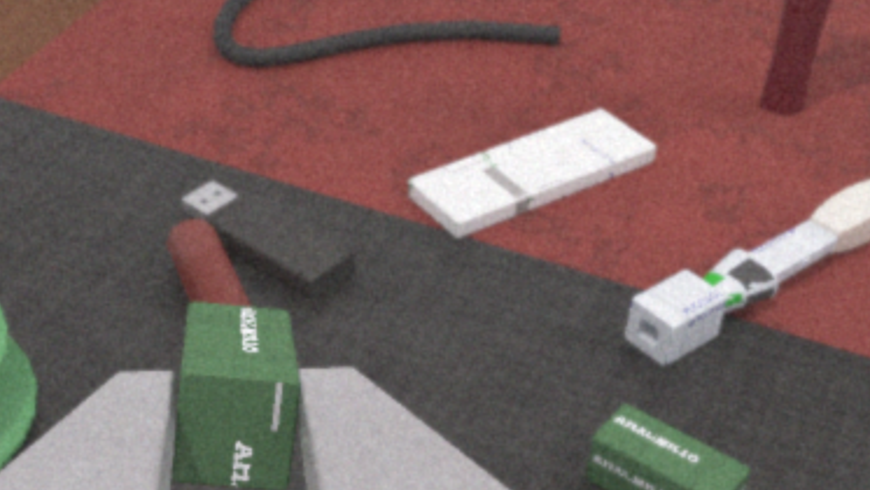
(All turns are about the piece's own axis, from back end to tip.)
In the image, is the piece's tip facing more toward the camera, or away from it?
away
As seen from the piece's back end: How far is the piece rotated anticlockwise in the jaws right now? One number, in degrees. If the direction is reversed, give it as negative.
-7
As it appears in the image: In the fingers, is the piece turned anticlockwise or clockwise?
clockwise
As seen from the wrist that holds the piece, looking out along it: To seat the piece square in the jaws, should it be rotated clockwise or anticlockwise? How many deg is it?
anticlockwise, 7°
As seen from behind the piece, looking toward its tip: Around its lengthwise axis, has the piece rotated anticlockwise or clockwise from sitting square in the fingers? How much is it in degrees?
clockwise, 7°
